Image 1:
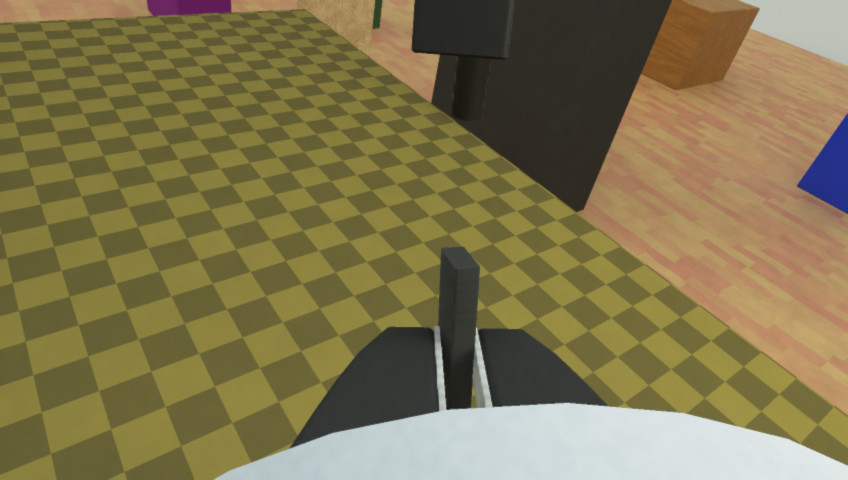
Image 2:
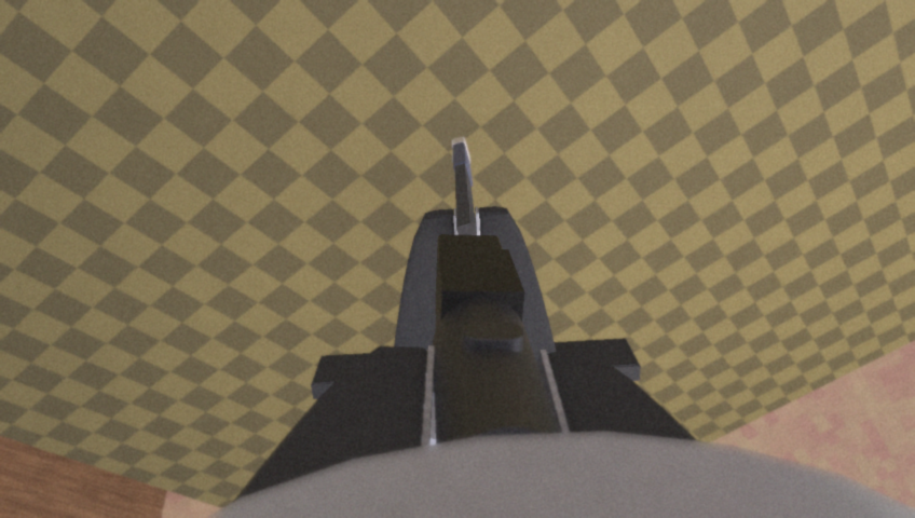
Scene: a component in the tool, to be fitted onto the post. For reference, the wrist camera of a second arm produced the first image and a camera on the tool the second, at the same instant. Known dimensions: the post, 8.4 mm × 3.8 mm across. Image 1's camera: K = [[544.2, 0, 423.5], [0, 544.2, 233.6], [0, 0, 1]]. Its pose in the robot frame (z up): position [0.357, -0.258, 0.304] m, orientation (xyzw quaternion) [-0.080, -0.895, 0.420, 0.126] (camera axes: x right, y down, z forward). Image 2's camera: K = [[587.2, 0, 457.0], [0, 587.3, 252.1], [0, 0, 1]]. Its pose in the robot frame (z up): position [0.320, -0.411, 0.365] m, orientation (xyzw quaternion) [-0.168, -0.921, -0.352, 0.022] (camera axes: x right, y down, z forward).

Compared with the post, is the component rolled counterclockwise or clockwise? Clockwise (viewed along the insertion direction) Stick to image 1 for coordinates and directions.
clockwise
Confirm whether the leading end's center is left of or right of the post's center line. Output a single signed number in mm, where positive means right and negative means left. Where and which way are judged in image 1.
-1
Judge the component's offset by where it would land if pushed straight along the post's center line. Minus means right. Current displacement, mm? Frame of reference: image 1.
1 mm
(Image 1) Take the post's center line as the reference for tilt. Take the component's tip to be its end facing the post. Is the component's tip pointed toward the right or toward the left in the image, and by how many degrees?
Toward the left, 3°
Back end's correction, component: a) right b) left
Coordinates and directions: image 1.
b
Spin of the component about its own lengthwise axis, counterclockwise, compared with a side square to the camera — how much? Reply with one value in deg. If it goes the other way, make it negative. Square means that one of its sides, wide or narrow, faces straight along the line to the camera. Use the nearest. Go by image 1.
-1
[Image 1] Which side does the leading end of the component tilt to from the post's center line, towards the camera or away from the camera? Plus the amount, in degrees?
towards, 1°
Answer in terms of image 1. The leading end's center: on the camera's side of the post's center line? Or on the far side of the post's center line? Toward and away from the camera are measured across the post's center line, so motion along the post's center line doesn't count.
far side
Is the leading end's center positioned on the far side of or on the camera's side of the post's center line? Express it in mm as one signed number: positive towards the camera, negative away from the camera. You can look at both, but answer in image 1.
-4
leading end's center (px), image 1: (460, 54)
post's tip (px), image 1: (459, 257)
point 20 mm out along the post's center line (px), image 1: (466, 123)
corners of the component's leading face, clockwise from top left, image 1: (410, 52), (422, 50), (502, 57), (508, 60)
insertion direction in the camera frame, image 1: [-0.02, 0.94, 0.34]
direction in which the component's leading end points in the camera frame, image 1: [-0.07, 0.94, 0.34]
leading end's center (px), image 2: (466, 273)
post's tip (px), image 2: (467, 240)
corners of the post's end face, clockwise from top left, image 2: (456, 227), (470, 223), (479, 253), (465, 256)
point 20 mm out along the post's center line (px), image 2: (470, 272)
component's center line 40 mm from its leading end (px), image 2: (487, 387)
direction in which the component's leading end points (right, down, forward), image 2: [-0.06, -0.37, 0.93]
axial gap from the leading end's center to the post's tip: 29 mm
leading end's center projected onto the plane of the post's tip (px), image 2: (463, 225)
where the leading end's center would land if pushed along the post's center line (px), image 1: (452, 247)
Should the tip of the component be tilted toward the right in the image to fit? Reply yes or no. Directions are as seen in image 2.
yes
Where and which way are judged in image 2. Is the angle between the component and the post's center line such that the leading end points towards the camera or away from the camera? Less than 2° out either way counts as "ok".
ok
